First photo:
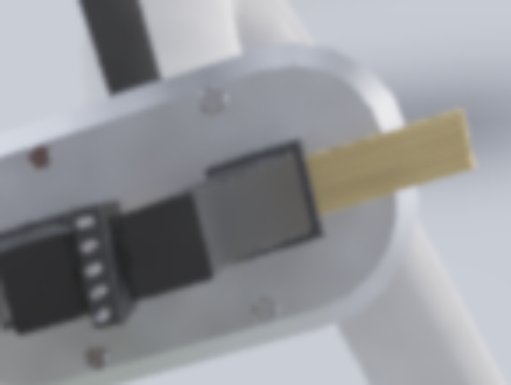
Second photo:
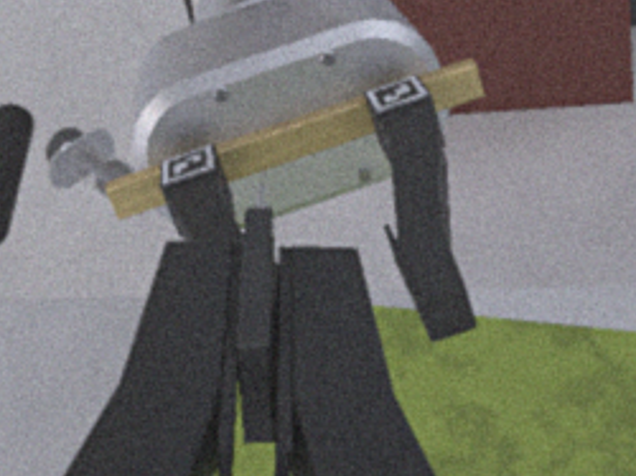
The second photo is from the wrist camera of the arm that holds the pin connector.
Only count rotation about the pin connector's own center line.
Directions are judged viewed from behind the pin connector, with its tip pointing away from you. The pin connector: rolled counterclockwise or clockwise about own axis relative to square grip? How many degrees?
5° counterclockwise
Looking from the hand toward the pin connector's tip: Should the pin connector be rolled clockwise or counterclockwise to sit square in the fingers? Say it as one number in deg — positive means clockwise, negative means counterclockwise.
+5
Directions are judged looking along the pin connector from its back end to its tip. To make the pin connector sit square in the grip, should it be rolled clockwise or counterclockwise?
clockwise
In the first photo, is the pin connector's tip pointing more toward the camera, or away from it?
toward
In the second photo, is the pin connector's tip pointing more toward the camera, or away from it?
away
